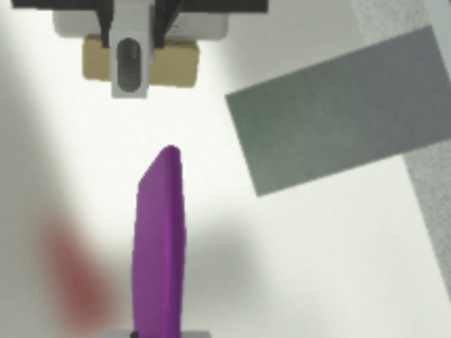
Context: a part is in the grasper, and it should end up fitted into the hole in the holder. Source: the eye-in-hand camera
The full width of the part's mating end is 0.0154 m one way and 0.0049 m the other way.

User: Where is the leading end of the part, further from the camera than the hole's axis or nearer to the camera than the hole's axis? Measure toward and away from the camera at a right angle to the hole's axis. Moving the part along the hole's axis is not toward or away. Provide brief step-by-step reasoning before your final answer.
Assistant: Leading end at [159, 162], hole at [129, 66]
Gap along the axis ≈ 50.7 mm
Pushed straight in, it lands at [159, 87]
Its miss has a component of 18.4 px further from the camera
Scale that way ≈ 2.94 px/mm
Offset = 18.4 / 2.94 = 6.3 mm
So: further
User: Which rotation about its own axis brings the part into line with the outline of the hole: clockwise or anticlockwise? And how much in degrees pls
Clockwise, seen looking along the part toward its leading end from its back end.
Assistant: anticlockwise, 32 deg
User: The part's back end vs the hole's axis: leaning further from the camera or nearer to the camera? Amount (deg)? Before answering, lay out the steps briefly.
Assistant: If it were straight, the part would be seen about 29° from end-on
It's seen about 29° from end-on
Its back end leans 29 - 29 = 0°
So: 0 deg
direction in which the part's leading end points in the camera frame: [-0.01, -0.48, 0.88]
